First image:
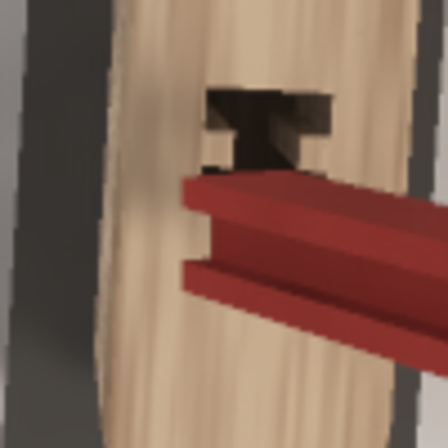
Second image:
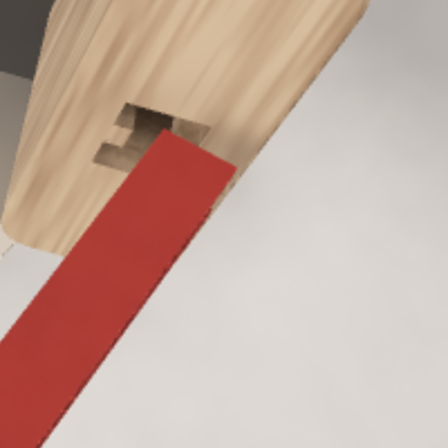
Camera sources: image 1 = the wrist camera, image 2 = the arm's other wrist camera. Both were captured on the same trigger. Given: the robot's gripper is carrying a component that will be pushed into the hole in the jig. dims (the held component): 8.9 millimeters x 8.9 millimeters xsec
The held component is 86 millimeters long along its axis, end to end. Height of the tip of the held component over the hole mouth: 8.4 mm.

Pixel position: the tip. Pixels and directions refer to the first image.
(233, 229)
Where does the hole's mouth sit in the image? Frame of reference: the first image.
(266, 151)
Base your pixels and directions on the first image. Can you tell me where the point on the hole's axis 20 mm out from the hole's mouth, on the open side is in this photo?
(288, 176)
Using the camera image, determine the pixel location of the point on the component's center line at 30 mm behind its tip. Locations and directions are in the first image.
(417, 279)
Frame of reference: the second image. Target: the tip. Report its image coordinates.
(185, 175)
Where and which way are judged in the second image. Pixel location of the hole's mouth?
(149, 145)
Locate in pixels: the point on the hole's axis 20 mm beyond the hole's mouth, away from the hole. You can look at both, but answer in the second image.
(124, 279)
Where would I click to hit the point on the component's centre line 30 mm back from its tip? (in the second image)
(50, 356)
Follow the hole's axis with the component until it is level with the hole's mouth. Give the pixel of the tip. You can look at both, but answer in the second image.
(195, 118)
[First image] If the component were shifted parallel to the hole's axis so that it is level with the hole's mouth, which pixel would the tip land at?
(226, 217)
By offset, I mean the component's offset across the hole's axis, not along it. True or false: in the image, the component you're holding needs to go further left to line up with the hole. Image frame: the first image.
False
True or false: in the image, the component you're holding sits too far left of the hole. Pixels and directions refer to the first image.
True
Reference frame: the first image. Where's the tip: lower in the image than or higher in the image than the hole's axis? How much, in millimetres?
lower, 5 mm
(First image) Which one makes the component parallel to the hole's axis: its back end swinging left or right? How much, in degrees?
left, 21°
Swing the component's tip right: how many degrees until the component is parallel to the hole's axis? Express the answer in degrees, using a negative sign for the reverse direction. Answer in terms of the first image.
+21
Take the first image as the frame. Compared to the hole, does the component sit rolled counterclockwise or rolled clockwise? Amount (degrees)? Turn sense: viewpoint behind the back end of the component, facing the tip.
counterclockwise, 4°
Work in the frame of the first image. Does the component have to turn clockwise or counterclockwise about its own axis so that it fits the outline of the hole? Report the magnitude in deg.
clockwise, 4°
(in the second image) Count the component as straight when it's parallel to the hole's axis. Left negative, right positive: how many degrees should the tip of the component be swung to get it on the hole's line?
-20°
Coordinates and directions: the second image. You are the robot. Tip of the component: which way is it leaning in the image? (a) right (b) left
a
